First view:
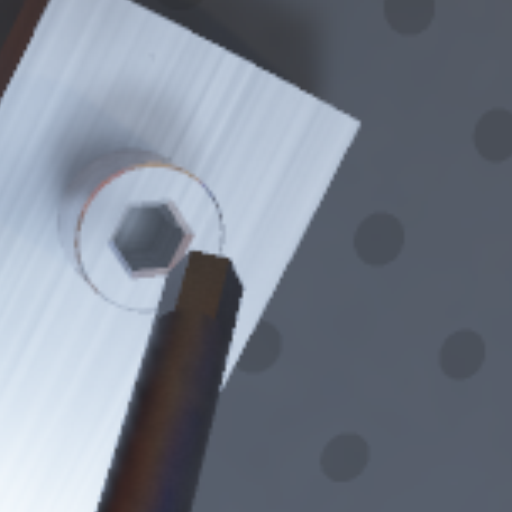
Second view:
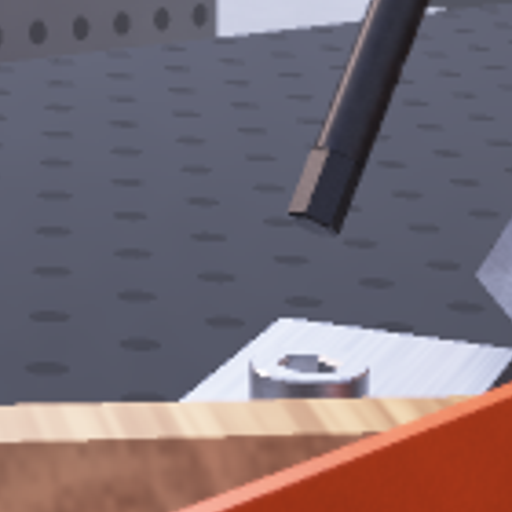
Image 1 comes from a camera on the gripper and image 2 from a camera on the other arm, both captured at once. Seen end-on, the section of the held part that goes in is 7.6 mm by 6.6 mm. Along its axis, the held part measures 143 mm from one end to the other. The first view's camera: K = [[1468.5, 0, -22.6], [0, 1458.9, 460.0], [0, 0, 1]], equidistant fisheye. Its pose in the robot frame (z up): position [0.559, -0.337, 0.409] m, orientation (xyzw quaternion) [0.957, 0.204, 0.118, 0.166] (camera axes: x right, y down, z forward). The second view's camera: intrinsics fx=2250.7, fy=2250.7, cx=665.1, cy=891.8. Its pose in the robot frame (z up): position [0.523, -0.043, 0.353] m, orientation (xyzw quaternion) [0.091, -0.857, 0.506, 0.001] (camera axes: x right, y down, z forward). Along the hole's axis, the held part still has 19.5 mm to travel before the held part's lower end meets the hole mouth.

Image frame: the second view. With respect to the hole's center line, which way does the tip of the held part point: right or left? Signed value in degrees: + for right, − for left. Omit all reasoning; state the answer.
-20

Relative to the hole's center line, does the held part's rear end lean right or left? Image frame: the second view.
Right

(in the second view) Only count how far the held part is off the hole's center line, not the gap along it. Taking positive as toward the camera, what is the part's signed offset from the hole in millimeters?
+0.7 mm

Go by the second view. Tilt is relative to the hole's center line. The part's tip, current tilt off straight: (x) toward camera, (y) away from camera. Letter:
x

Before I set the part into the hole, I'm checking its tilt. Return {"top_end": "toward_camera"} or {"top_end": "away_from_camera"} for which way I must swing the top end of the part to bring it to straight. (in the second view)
{"top_end": "toward_camera"}

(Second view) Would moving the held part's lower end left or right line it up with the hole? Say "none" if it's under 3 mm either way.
none
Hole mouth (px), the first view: (151, 239)
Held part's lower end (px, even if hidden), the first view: (206, 277)
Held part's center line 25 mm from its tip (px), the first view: (159, 452)
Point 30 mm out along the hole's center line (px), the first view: (239, 313)
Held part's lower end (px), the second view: (312, 226)
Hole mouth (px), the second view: (310, 363)
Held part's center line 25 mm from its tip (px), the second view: (376, 60)
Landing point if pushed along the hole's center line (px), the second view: (309, 364)
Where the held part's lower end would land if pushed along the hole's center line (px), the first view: (152, 233)

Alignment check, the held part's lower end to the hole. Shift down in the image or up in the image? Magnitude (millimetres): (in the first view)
Down, 0.7 mm
